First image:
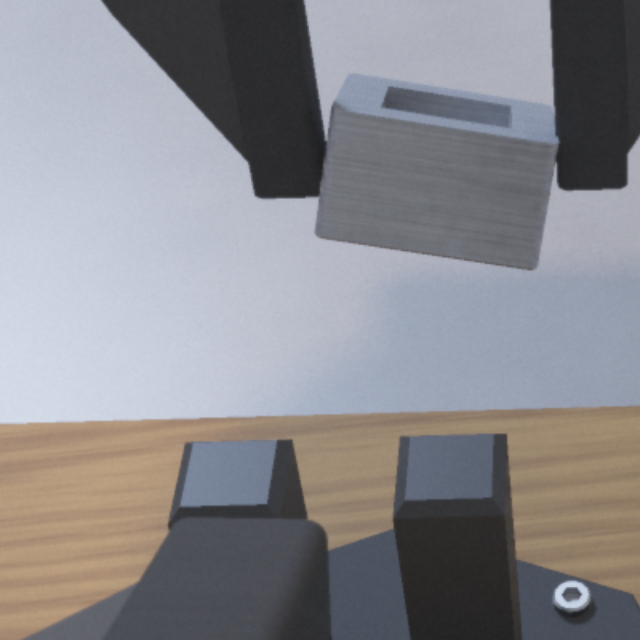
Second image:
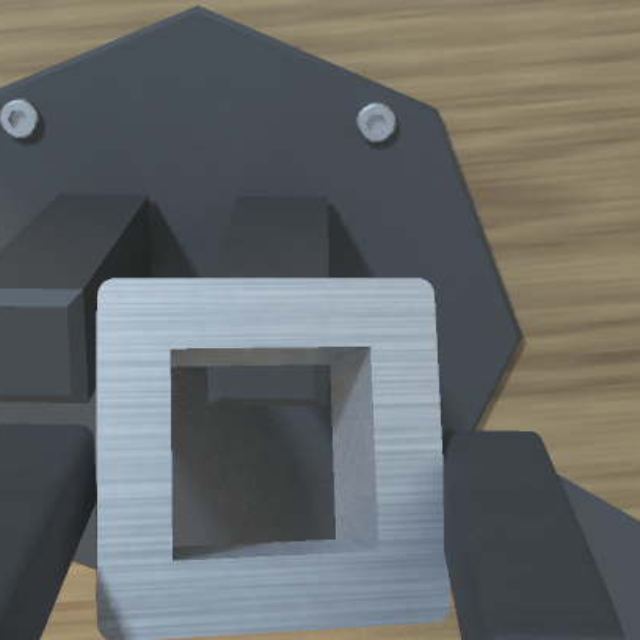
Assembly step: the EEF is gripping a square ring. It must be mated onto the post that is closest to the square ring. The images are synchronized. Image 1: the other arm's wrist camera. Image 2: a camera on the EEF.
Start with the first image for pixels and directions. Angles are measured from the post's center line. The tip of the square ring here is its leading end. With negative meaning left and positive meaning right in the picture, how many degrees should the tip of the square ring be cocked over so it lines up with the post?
14.3°
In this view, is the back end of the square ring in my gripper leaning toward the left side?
No
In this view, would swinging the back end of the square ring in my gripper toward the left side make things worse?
No
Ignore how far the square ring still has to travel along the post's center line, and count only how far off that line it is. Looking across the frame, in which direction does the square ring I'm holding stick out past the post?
To the right.
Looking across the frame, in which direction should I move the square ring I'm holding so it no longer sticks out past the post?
To the left.
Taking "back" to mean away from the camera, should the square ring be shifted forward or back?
forward
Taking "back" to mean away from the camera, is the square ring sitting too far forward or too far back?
too far back
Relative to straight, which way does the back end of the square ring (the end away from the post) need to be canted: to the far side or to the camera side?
Camera side
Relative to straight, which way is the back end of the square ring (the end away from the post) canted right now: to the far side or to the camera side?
Far side
